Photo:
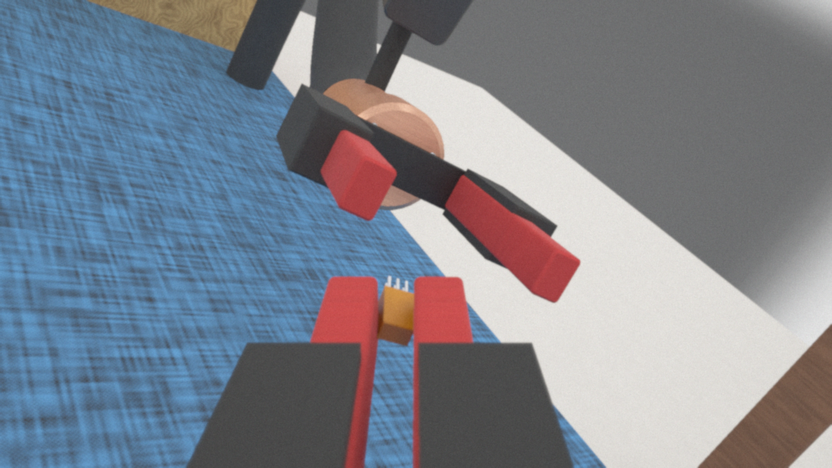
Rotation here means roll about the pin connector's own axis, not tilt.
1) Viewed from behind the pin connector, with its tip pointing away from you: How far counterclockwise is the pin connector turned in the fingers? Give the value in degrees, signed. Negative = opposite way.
-20
